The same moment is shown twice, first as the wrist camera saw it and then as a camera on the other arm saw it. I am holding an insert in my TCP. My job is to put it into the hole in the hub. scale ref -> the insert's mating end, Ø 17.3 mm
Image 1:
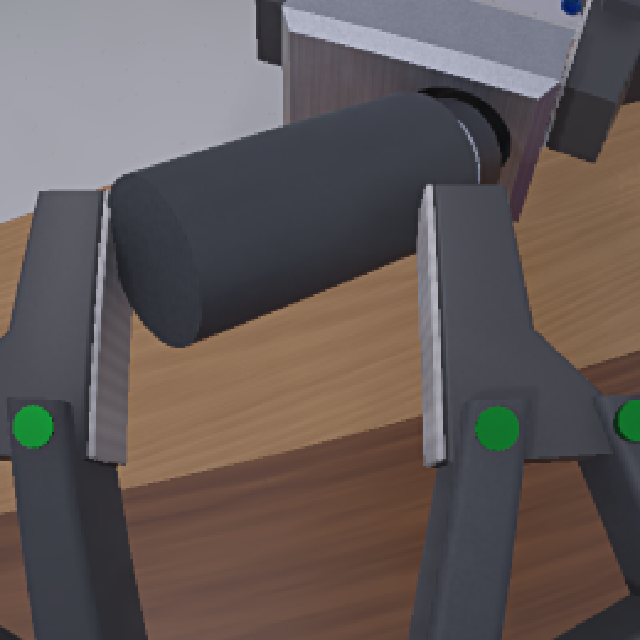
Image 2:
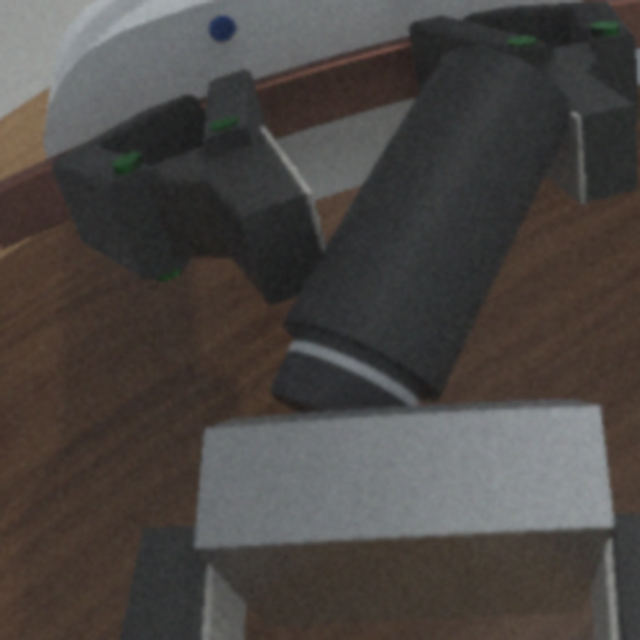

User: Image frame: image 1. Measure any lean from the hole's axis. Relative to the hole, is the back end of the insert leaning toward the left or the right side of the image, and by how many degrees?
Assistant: Toward the left side, 30.1 degrees
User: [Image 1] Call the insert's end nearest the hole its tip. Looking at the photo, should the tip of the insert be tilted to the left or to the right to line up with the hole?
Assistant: To the left.
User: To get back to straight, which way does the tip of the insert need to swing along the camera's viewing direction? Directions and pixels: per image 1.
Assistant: Toward the camera
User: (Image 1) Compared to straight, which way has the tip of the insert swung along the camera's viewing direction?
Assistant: Away from the camera
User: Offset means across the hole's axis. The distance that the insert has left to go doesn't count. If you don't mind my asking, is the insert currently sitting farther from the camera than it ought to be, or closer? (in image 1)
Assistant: closer
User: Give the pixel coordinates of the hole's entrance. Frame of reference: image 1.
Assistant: (452, 135)
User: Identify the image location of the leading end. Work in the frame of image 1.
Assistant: (455, 155)
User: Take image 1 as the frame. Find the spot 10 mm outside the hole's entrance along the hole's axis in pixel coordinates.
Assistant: (433, 179)
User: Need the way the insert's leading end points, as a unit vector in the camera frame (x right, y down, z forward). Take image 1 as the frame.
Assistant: [0.72, -0.28, 0.63]
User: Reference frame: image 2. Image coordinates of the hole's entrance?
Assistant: (345, 457)
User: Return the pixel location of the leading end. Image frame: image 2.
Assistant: (330, 422)
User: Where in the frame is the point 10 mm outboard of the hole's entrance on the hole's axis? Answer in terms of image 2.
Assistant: (346, 387)
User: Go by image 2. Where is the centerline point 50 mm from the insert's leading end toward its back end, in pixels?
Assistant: (501, 100)
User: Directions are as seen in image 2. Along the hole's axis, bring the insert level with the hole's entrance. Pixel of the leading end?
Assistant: (329, 456)
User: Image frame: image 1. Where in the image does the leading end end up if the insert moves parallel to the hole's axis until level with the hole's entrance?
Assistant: (464, 135)
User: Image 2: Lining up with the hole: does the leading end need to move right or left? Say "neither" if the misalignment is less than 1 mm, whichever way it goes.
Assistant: right
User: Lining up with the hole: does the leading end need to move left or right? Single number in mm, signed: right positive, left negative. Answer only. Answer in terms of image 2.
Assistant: 1.8
